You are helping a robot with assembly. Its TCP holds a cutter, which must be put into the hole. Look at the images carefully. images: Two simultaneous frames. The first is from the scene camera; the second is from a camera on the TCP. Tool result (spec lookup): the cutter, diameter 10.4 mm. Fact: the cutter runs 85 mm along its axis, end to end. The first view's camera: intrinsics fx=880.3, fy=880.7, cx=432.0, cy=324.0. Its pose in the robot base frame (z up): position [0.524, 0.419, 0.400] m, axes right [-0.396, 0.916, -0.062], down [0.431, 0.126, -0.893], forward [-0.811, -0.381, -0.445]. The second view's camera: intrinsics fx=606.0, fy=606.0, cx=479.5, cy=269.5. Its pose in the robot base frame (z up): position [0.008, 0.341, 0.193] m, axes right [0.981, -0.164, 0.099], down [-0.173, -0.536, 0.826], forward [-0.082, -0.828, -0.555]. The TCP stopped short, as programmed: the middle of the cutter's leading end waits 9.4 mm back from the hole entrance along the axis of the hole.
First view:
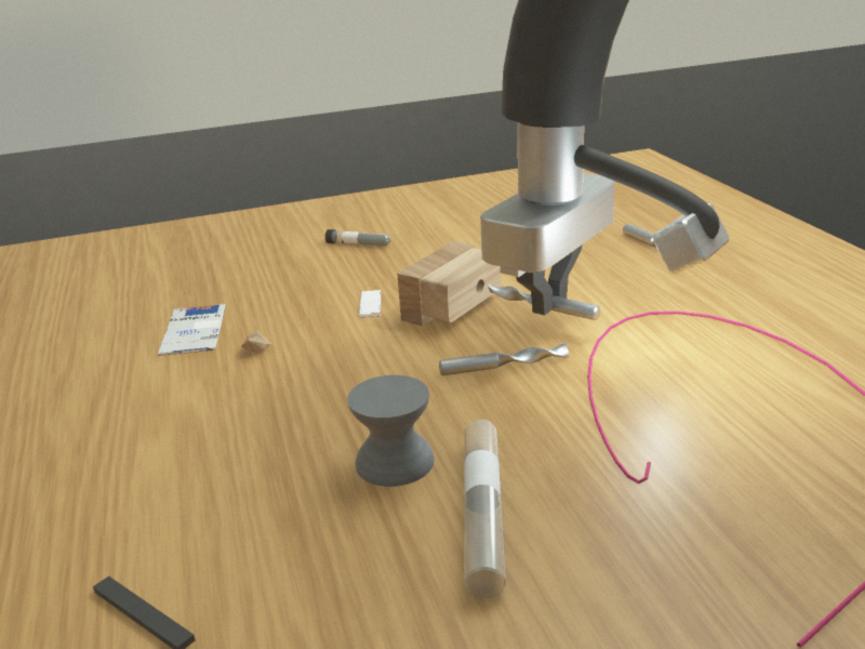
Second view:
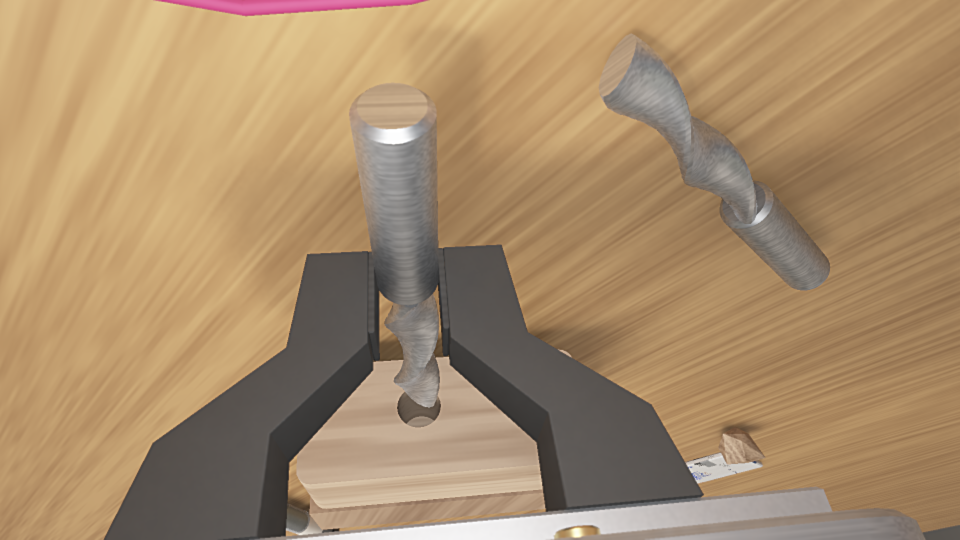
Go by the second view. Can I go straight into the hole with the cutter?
Yes. It's lined up and straight, so push it straight in.
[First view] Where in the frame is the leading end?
(491, 288)
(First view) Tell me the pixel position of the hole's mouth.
(480, 286)
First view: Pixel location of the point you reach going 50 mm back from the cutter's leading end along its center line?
(551, 302)
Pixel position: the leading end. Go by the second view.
(417, 391)
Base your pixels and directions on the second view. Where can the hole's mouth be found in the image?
(419, 406)
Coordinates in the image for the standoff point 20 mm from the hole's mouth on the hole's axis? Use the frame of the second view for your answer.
(416, 372)
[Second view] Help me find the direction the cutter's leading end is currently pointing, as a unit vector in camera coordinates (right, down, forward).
[-0.05, 0.56, 0.83]
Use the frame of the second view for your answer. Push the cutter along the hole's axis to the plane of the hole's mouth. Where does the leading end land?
(419, 406)
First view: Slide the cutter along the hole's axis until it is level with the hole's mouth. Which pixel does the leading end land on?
(480, 286)
